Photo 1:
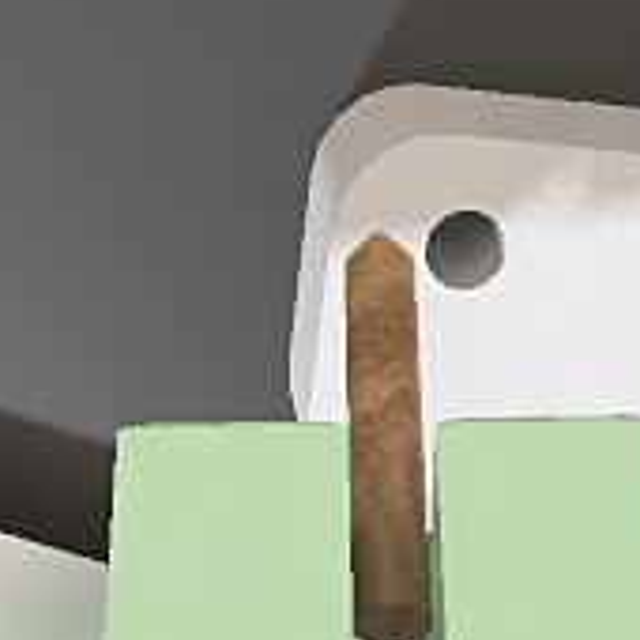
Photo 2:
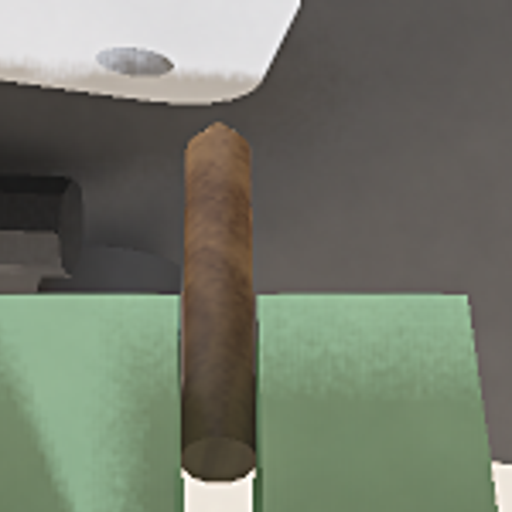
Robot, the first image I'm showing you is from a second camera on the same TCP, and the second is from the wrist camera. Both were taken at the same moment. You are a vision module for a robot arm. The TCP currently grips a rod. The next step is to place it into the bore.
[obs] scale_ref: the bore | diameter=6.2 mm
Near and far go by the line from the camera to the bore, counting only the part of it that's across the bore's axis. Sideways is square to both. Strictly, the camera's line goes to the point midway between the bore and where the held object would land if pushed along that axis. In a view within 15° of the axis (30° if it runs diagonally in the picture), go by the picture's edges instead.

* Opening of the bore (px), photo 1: (465, 250)
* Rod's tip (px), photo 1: (378, 236)
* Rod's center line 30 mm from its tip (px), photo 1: (390, 580)
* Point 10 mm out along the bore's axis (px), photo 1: (488, 292)
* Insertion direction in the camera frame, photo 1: [-0.11, -0.46, 0.88]
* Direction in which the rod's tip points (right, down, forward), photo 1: [-0.02, -0.84, 0.54]
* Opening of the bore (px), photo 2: (134, 62)
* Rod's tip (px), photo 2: (218, 127)
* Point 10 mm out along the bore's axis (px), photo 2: (120, 181)
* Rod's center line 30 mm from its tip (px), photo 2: (218, 419)
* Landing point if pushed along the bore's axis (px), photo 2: (223, 82)
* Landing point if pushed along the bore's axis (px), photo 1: (372, 221)

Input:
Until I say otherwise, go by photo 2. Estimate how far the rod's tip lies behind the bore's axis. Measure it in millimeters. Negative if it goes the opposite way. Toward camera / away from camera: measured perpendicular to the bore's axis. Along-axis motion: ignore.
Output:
2.2

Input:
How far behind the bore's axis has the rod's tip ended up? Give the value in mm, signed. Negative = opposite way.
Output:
2.2

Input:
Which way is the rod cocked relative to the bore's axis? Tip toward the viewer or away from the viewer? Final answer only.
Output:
Away

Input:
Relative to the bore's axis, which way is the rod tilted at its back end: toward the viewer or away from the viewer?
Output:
Toward

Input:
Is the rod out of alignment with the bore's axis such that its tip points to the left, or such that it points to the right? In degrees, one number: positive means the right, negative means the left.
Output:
-3

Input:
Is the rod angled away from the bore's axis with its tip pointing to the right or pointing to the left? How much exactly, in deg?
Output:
Left, 3 deg

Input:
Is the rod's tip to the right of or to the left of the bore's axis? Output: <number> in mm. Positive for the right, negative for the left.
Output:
7.2
